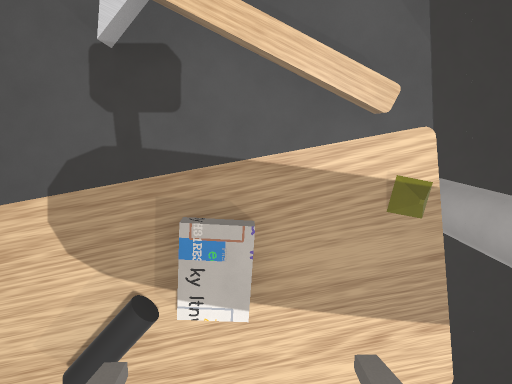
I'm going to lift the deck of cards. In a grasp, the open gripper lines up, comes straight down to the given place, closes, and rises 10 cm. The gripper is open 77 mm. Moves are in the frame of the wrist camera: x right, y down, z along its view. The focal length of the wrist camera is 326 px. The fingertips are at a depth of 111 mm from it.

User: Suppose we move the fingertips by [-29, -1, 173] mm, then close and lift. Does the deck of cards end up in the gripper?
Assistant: Yes

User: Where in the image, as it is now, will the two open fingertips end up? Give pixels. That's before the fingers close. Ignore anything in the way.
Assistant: [173, 259] and [262, 257]

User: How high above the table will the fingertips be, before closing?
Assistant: 5 mm

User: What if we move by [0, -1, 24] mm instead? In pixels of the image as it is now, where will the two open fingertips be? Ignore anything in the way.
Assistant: [150, 334] and [336, 329]

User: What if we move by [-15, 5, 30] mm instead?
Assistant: [121, 340] and [299, 335]
